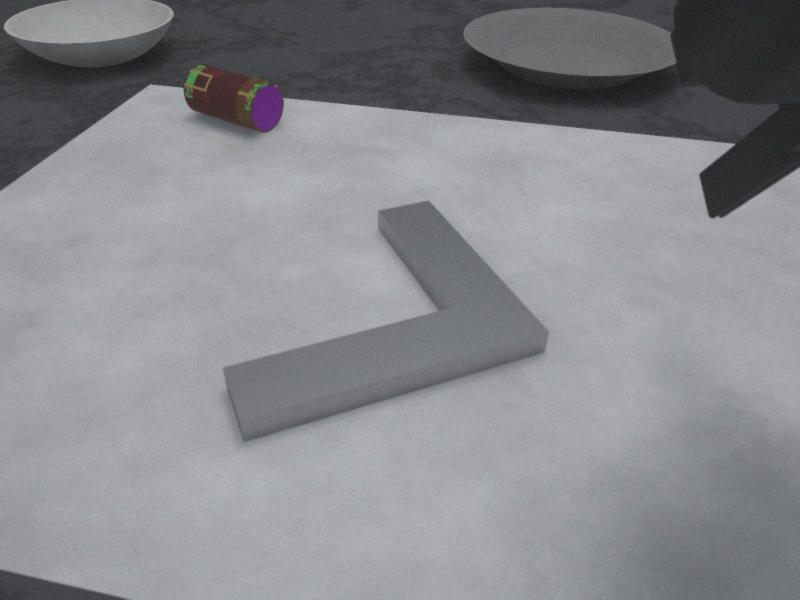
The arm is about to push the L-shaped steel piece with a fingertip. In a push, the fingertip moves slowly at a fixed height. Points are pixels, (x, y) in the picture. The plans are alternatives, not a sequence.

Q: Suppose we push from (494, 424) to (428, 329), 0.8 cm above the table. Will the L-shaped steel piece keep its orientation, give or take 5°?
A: Yes

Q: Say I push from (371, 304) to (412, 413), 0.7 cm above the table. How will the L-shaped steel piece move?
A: It slides, and turns counterclockwise by about 25° (seen from above).
